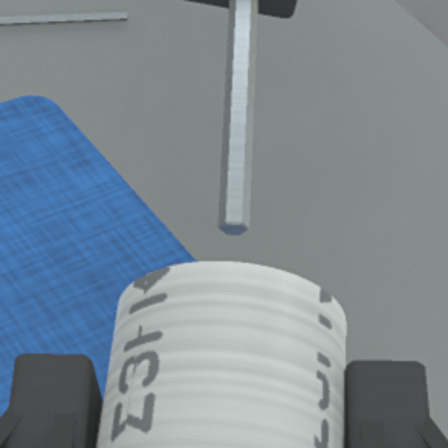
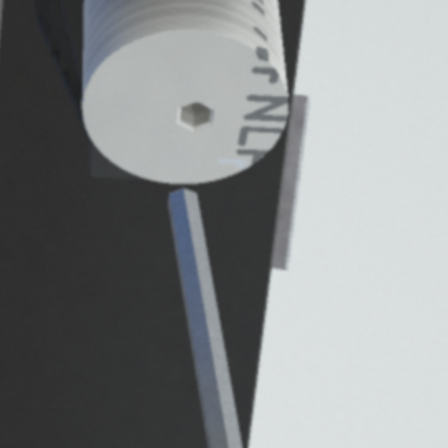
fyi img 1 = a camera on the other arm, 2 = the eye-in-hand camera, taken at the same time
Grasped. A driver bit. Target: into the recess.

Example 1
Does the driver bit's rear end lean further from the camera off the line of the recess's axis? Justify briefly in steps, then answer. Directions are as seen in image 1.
Tip at (233, 229)
30 mm back along its center line: (242, 34)
If it were straight, that would be at (249, 51)
The difference has a component of 17.5 px nearer to the camera
At about 5.3 px/mm, that's 17.5 / 5.3 = 3.3 mm
Its rear end leans asin(3.3 / 30) = 6° that way, so its tip points further from the camera
Final answer: no
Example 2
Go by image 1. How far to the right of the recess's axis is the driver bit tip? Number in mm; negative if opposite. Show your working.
Tip at (233, 229), recess at (227, 315)
Gap along the axis ≈ 13.4 mm
Pushed straight in, it lands at (225, 324)
Its miss has a component of 1.7 px to the left
Scale that way ≈ 8.48 px/mm
Offset = 1.7 / 8.48 = 0.2 mm
Final answer: -0.2
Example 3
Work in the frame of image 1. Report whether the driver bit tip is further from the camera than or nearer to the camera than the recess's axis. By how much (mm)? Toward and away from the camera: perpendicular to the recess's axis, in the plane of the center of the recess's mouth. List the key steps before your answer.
Image 1: tip at (233, 229), recess at (227, 315)
Image 2: tip at (181, 197), recess at (195, 116)
Let g be the gap along the axis, d the offset away from image 1's camera, and s the offset to the right in image 1
s ≈ -0.2 mm
In image 1 it looks 10.8 mm out along the axis: 0.88 g - 0.47 d = 10.8
In image 2 it looks -2.2 mm across the axis (right is positive): -0.99 d + 0.11 s = -2.2
Solving: g = 13.4 mm, d = 2.2 mm
Final answer: further, 2.2 mm
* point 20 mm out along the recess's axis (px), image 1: (239, 177)
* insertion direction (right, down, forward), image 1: [-0.10, 0.89, -0.45]
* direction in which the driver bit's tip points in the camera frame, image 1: [-0.06, 0.93, -0.35]
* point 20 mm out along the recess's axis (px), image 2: (201, 238)
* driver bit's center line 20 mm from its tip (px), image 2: (205, 334)
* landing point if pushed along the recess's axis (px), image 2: (178, 117)
